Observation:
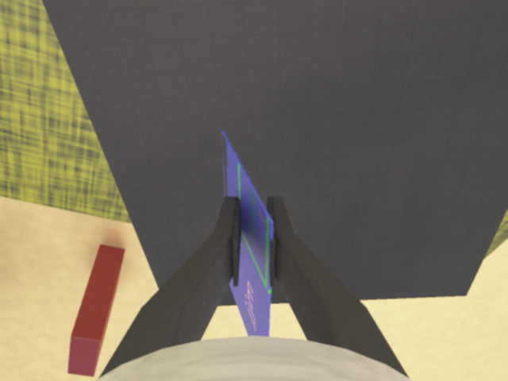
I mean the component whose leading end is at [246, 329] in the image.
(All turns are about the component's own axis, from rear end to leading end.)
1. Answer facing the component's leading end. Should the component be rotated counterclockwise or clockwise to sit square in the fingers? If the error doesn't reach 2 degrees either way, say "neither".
Counterclockwise
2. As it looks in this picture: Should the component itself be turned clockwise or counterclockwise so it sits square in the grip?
Clockwise
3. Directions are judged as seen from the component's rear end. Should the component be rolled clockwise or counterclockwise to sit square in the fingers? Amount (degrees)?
18 degrees clockwise
